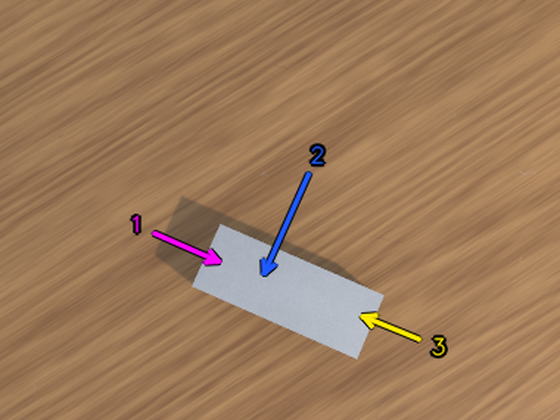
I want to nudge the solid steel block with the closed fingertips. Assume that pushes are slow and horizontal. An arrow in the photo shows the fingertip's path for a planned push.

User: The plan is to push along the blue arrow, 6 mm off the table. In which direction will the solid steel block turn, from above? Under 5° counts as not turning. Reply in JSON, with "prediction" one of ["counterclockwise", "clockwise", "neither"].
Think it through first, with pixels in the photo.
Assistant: The push goes from (308, 174) to (264, 273).
In the photo, it goes mostly down.
The center of mass is at (288, 292).
The push's line passes left of the center of mass.
Pushing down, left of the center of mass, turns it counterclockwise.
Answer: {"prediction": "counterclockwise"}
